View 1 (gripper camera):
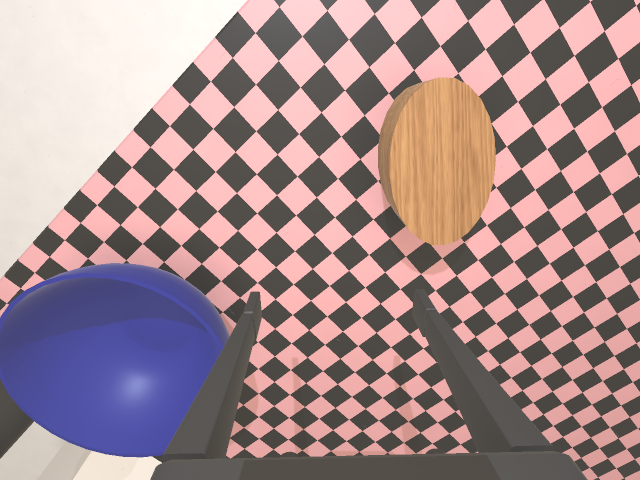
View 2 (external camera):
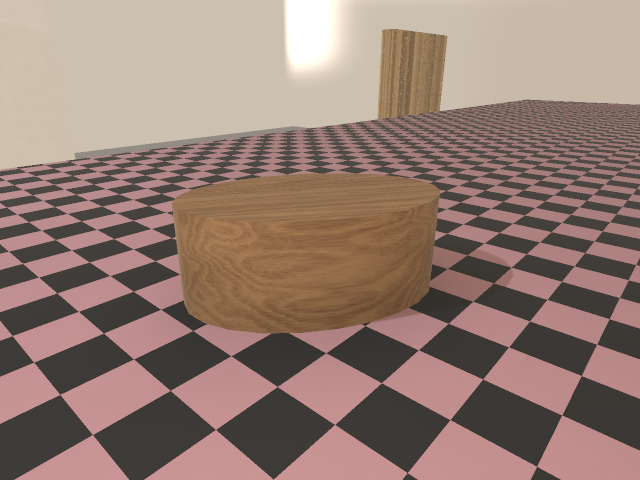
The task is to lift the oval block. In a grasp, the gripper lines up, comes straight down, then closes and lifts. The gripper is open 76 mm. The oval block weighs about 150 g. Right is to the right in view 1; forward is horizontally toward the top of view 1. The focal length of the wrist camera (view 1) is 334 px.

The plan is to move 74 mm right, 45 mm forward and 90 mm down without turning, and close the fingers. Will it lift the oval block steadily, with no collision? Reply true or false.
true

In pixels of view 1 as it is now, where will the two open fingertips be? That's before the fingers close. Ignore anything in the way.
[380, 180] and [487, 178]

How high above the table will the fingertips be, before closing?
25 mm

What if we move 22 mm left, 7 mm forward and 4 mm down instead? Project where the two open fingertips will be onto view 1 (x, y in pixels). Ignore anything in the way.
[217, 288] and [368, 286]

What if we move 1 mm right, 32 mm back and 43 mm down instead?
[276, 312] and [392, 310]

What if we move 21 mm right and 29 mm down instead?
[304, 277] and [434, 275]

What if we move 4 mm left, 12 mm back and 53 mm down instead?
[268, 277] and [383, 275]
